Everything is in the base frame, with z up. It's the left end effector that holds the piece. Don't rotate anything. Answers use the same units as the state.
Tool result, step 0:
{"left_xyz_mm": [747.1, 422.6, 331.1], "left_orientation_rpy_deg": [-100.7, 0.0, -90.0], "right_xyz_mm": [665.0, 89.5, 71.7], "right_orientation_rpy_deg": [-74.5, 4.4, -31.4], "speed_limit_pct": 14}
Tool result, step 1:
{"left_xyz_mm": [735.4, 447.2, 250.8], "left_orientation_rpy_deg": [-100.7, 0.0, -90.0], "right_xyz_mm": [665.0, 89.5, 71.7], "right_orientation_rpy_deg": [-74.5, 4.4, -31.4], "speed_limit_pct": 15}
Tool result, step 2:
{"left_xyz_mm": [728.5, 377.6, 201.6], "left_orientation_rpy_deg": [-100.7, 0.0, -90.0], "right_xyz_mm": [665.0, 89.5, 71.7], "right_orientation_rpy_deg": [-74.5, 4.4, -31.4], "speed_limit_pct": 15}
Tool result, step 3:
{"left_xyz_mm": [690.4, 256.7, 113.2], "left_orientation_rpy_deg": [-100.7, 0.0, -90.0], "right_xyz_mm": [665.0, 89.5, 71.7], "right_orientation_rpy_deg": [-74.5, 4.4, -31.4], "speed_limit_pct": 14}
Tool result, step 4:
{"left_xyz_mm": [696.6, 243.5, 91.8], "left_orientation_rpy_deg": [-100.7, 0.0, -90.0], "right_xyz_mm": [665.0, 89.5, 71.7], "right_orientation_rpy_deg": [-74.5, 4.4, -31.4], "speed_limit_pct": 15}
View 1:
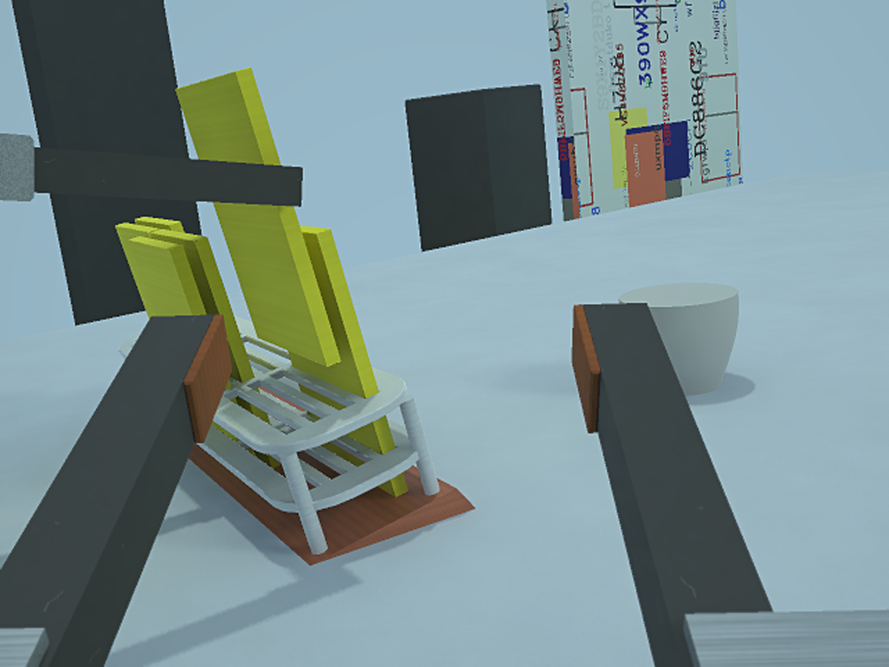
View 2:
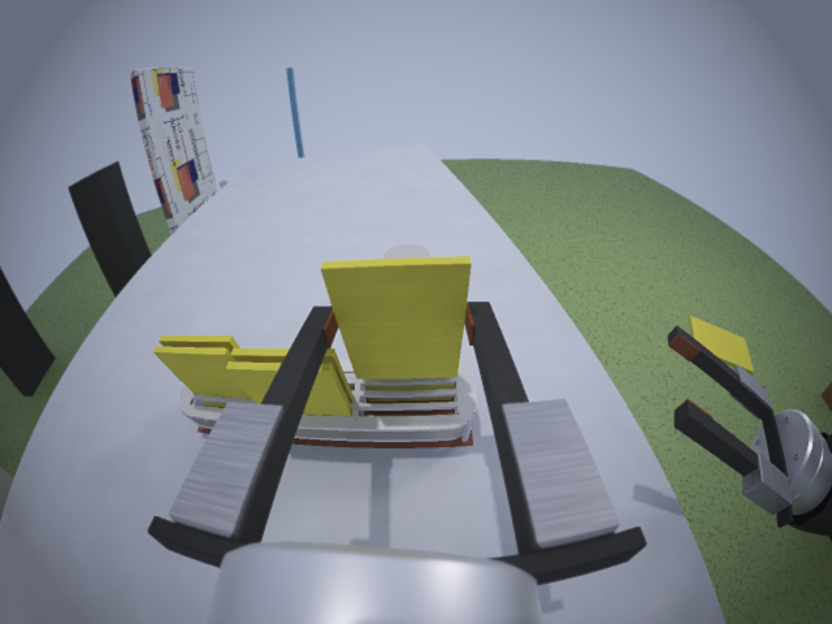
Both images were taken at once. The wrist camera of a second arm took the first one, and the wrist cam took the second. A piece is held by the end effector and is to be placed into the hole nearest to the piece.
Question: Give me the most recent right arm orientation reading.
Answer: [-74.5, 4.4, -31.4]

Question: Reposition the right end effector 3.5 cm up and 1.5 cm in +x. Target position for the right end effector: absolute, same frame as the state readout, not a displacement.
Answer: [680.0, 89.5, 106.7]
